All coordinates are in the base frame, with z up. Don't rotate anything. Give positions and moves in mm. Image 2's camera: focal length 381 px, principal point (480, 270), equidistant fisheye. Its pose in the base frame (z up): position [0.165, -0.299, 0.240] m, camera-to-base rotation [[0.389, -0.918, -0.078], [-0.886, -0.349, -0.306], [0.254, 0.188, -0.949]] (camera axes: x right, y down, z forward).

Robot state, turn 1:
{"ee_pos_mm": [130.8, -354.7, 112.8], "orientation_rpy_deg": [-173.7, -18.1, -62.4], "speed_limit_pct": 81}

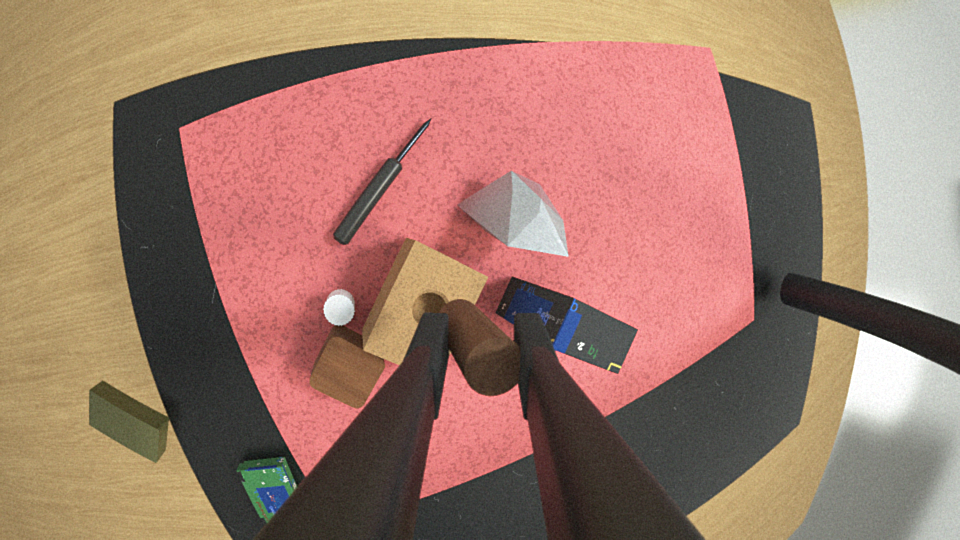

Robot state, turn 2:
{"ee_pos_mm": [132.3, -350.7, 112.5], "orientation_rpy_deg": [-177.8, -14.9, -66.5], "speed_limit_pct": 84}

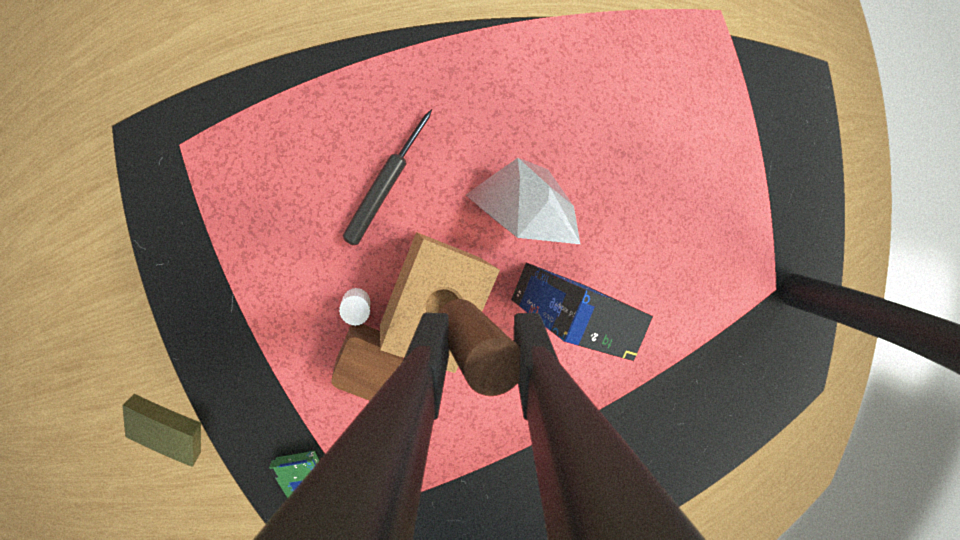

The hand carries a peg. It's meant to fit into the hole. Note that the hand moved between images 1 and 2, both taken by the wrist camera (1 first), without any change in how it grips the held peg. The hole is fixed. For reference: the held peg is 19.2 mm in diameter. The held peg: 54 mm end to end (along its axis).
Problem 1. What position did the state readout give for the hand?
[132.3, -350.7, 112.5]

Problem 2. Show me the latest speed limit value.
84%

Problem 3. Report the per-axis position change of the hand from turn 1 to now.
[1.5, 4.0, -0.3]

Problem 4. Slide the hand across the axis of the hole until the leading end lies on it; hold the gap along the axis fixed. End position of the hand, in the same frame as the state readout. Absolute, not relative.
[126.0, -353.9, 112.5]

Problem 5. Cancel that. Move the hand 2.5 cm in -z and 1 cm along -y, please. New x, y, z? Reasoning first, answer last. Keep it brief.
Now at [132.3, -350.7, 112.5]
Move by [0.0, -10.0, -25.0]
x: 132.3 + 0.0 = 132.3
y: -350.7 - 10.0 = -360.7
z: 112.5 - 25.0 = 87.5
Answer: [132.3, -360.7, 87.5]
